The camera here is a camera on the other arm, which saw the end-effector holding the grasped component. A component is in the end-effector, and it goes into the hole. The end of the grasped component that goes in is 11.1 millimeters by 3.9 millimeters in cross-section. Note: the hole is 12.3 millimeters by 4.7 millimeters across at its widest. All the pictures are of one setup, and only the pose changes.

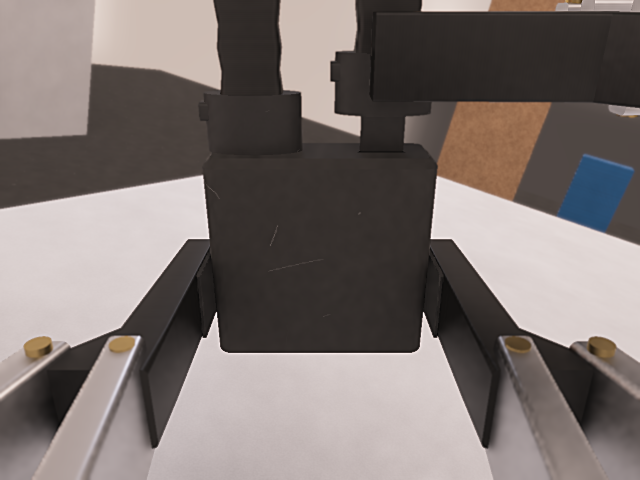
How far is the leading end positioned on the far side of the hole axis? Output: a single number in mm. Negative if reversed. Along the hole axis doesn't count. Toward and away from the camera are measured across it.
0.0
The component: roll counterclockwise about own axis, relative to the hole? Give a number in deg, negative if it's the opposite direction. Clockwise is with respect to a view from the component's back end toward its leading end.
0
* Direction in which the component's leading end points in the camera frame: [0.00, 0.91, 0.42]

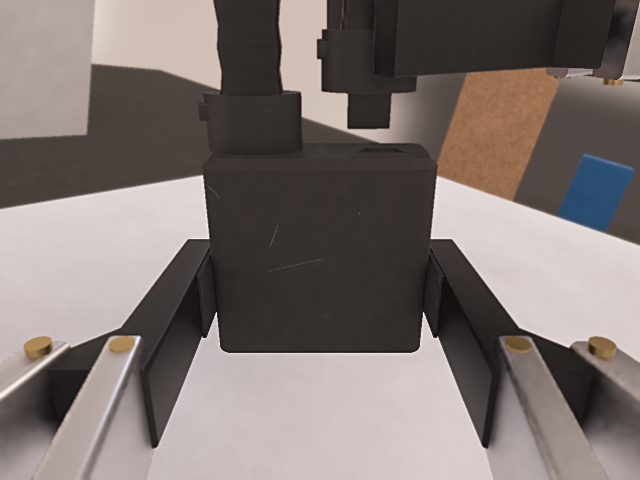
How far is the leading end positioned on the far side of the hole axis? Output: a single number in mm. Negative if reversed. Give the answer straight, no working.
3.5
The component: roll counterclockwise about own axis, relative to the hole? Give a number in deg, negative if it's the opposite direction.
2
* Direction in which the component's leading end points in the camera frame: [0.00, 0.91, 0.42]

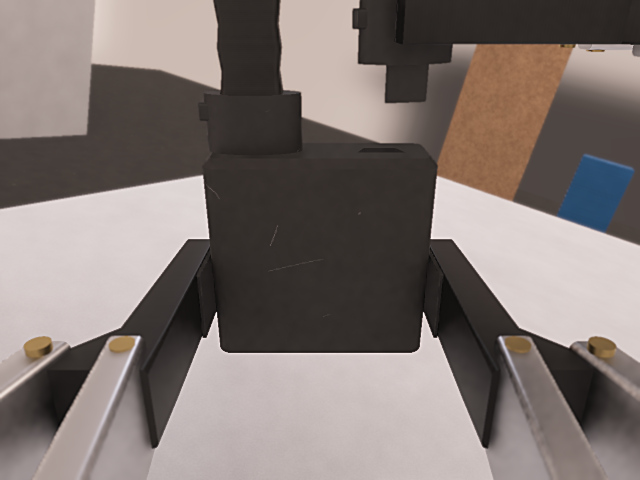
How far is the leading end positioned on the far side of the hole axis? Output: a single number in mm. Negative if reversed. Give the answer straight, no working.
3.5
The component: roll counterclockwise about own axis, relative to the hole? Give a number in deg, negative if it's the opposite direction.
13
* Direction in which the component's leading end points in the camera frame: [0.00, 0.91, 0.42]

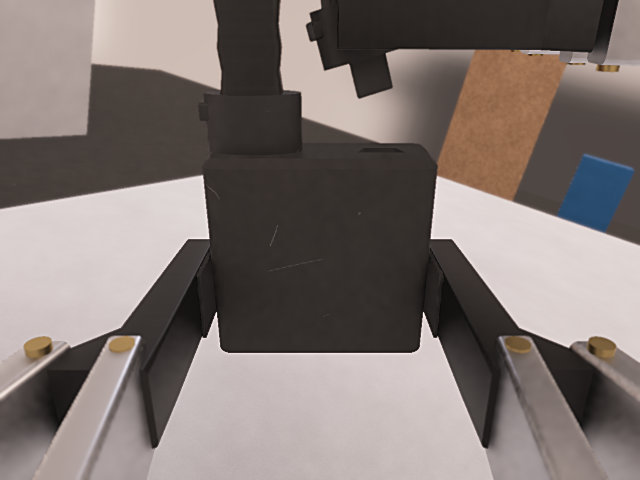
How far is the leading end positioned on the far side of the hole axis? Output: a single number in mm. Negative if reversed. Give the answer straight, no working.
13.7
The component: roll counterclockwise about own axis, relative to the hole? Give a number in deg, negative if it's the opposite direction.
24
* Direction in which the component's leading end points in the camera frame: [0.26, 0.91, 0.32]

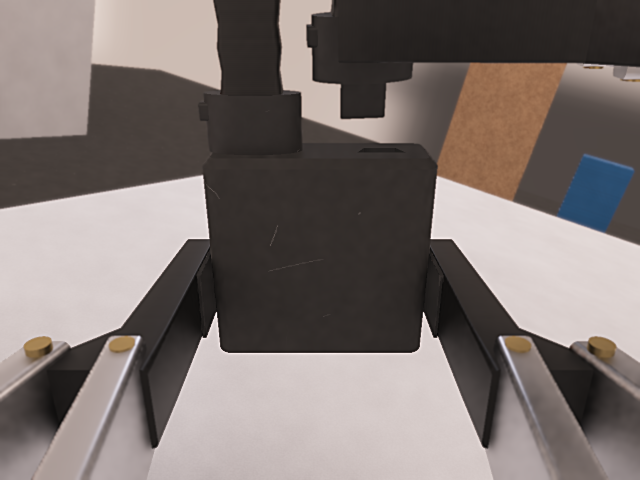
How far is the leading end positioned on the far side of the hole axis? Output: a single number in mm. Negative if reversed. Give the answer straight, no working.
-0.8
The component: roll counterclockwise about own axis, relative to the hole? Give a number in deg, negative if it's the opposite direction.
4
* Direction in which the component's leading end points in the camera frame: [0.01, 0.85, 0.53]

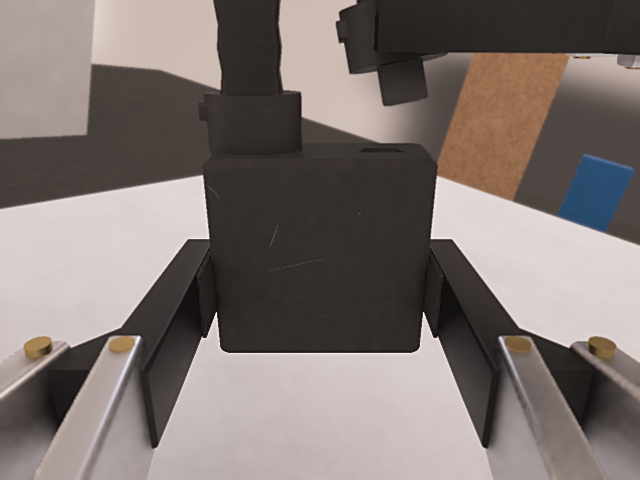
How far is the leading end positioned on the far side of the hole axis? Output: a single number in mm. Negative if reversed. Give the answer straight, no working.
-0.8
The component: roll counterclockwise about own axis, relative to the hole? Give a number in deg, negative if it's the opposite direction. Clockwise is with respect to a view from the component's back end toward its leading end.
1
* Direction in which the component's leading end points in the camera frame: [0.19, 0.97, 0.14]

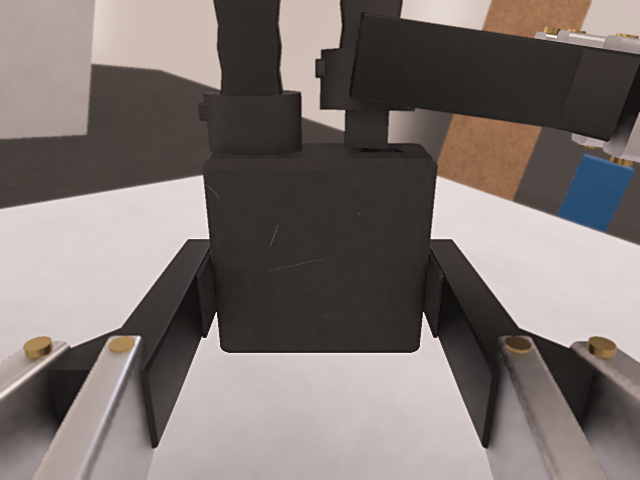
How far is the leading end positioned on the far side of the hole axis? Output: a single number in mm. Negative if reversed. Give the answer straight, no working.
0.1
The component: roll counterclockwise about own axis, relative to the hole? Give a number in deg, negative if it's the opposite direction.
-4
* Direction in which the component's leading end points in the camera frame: [-0.02, 0.97, 0.24]

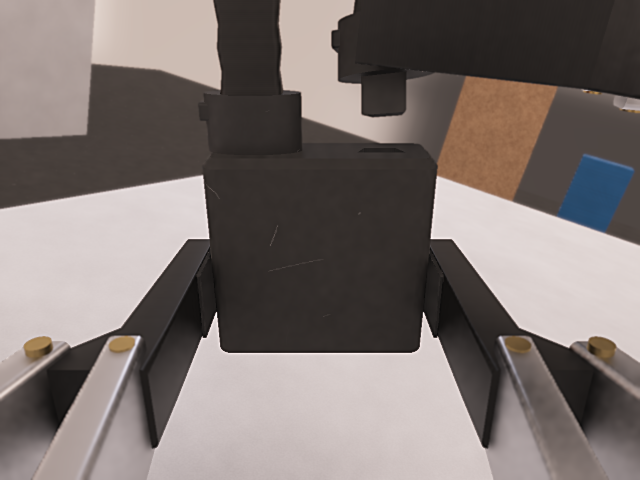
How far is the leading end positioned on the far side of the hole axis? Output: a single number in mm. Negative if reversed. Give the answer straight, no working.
-4.4
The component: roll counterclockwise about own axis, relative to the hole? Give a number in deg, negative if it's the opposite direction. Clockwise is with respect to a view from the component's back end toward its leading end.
-21
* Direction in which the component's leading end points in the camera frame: [0.00, 1.00, 0.03]
